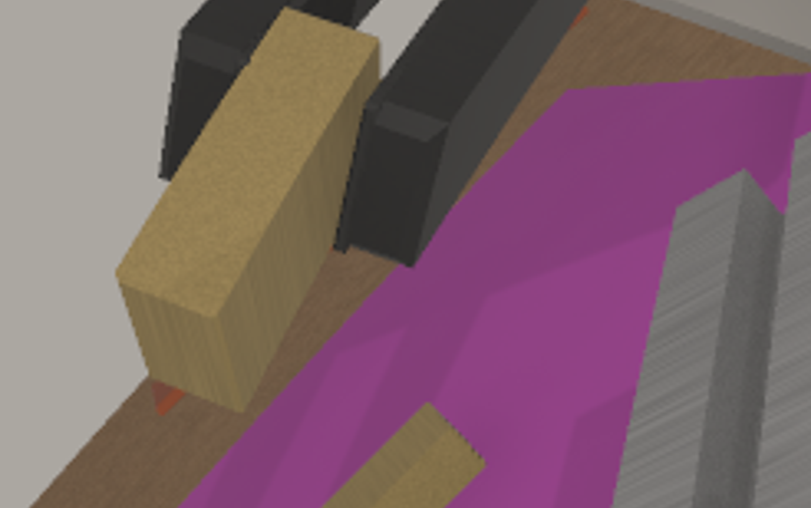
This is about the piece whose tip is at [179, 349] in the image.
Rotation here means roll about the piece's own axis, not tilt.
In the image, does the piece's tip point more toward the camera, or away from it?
Toward

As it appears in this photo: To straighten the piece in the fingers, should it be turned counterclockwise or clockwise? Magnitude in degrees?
6° clockwise

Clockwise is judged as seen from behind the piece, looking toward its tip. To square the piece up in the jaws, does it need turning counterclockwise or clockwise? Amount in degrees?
6° counterclockwise

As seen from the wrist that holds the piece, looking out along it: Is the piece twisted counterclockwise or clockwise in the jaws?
Clockwise

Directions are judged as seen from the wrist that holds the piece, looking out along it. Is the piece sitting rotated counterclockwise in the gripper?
No
